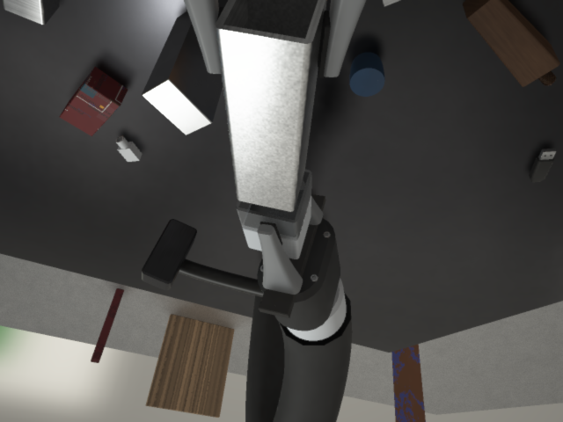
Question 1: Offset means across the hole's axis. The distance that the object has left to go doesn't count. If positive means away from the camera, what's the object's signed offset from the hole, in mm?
-2.1 mm

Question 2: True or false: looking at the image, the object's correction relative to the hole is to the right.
True

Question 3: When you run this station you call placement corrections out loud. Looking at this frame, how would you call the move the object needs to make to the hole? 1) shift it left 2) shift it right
2

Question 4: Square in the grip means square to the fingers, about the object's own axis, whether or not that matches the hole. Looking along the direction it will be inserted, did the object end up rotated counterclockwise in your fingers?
No

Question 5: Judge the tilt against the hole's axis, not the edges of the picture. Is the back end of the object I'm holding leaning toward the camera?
No.

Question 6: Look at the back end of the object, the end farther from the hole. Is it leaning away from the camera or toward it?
Away

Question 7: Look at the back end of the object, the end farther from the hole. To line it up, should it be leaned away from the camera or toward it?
Toward it

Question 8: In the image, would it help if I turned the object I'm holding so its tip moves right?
Yes

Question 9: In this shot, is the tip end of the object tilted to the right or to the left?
It's tilted to the left.

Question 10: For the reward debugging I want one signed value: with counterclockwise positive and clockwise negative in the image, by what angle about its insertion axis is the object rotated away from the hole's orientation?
3°

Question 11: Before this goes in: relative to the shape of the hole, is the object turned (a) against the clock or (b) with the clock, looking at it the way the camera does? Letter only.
a
